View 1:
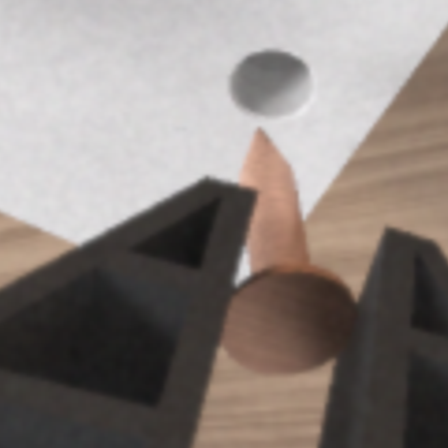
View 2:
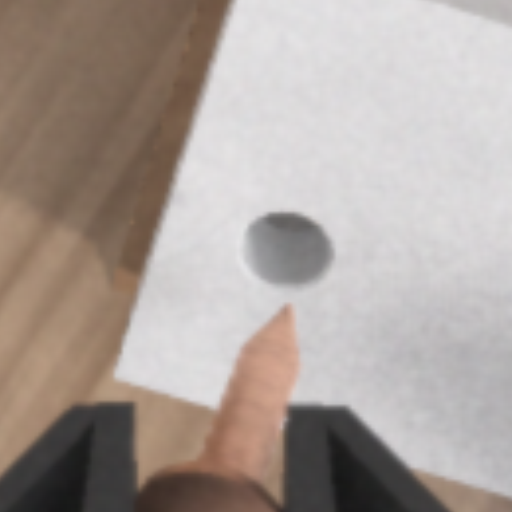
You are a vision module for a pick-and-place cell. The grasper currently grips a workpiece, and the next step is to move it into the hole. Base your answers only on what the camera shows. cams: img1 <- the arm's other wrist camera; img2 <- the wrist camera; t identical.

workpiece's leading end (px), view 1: x=259, y=130
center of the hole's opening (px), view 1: x=273, y=86
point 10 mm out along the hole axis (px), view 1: x=270, y=145
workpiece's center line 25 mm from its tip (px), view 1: x=287, y=311
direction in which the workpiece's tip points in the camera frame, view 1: [-0.24, -0.56, 0.79]
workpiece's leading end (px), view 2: x=289, y=306
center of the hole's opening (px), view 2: x=284, y=252
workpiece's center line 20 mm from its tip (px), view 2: x=230, y=469
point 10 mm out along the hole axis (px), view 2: x=274, y=322
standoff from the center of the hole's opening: 7.9 mm
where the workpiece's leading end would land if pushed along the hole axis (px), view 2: x=297, y=252
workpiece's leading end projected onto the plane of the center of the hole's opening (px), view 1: x=262, y=84
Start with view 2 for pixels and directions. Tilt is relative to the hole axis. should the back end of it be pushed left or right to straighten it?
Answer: right
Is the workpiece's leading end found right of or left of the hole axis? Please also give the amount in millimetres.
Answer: right, 1.0 mm
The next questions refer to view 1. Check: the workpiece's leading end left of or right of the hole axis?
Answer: left
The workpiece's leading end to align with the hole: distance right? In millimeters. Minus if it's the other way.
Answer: 1.0
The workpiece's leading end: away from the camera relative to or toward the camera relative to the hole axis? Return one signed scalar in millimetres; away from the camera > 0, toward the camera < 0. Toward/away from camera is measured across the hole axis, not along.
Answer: -0.1
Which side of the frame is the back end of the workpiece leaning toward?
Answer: Right
